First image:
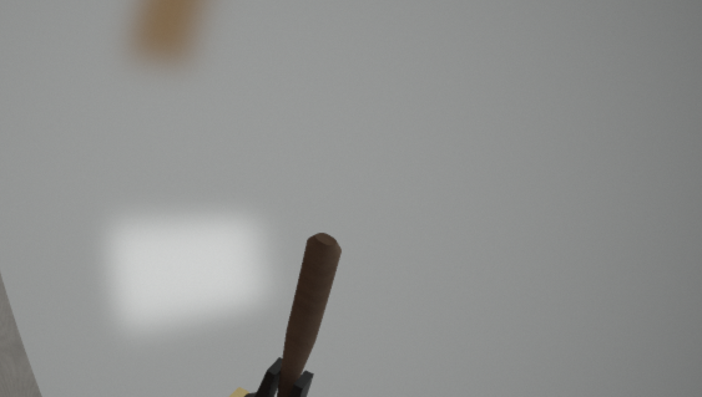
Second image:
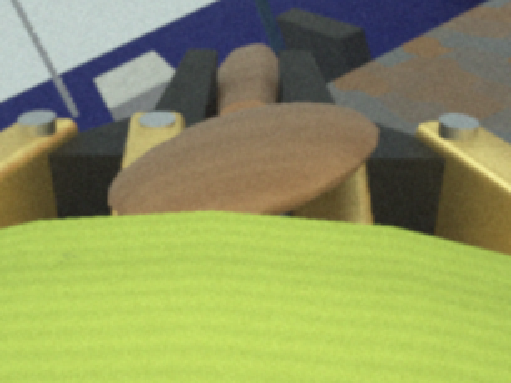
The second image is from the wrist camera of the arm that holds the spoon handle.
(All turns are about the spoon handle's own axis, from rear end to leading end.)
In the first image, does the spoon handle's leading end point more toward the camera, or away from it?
toward
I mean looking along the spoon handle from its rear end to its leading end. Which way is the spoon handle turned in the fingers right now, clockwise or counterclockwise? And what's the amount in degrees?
counterclockwise, 13.6°
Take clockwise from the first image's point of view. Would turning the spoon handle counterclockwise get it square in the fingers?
yes
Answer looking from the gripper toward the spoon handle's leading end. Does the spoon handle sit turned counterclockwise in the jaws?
yes
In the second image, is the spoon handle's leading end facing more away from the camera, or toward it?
away
